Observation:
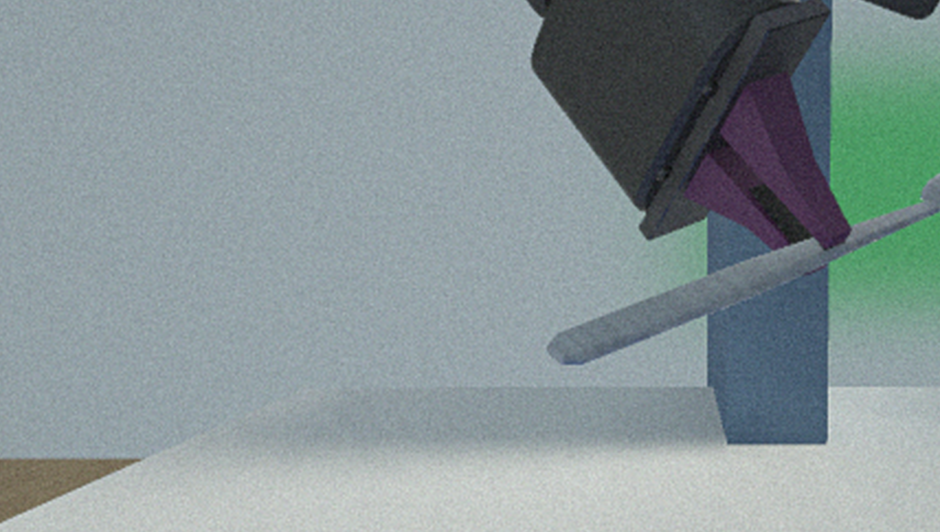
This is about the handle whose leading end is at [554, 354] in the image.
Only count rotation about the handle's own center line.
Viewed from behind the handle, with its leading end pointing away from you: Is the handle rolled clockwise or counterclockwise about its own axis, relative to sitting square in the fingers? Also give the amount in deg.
31.3° clockwise

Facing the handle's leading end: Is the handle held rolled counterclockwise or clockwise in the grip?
Counterclockwise
